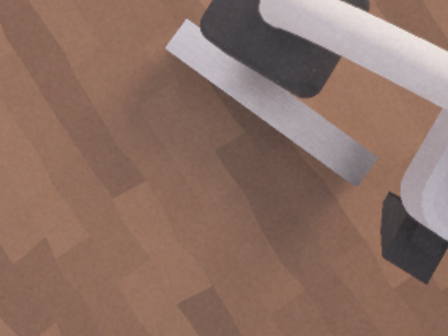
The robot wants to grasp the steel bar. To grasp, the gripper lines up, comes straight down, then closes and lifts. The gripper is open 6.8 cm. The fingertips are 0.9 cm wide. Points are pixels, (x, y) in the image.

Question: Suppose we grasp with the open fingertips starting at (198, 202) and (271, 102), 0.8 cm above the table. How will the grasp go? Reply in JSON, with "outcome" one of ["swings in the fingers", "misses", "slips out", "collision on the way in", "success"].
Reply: {"outcome": "collision on the way in"}
